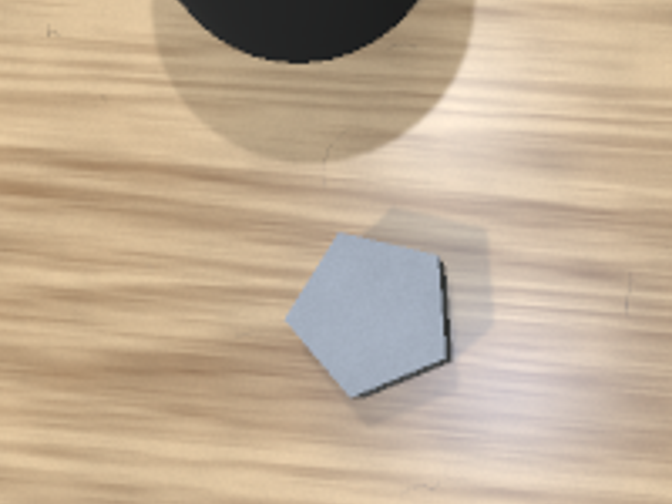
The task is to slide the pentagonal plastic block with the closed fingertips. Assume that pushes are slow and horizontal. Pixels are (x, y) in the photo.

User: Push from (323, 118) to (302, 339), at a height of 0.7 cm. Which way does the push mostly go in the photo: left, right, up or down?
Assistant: down

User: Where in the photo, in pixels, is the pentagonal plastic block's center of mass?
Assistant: (377, 315)

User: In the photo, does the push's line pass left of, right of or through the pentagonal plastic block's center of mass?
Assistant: Left of it

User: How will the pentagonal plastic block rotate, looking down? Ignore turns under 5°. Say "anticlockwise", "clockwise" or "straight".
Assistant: anticlockwise
